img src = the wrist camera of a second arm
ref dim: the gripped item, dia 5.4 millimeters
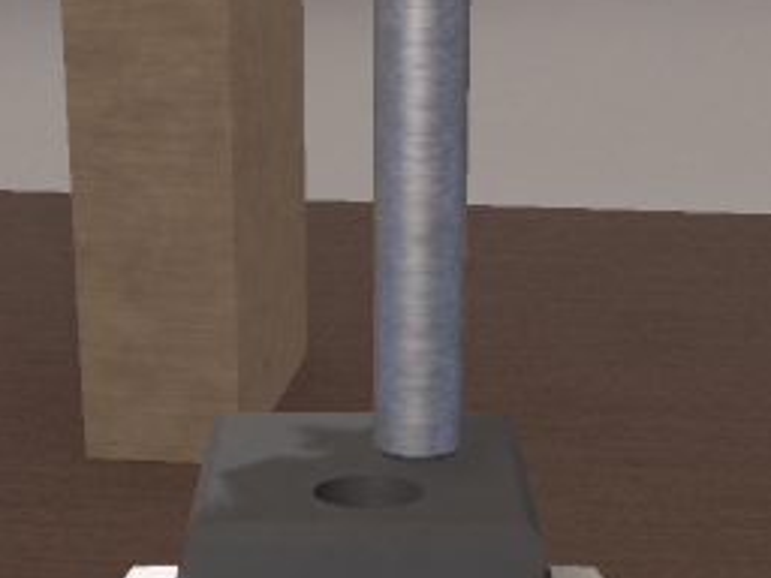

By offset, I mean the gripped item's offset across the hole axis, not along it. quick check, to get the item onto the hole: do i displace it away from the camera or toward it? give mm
away from the camera, 2.7 mm

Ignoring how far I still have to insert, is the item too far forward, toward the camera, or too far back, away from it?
It's too far forward.
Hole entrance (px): (368,491)
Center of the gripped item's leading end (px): (417,451)
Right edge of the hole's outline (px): (423,491)
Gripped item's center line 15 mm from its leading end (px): (420,200)
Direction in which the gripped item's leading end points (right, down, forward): [0.00, 0.93, 0.38]
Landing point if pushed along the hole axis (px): (417,505)
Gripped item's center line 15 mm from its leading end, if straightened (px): (420,200)
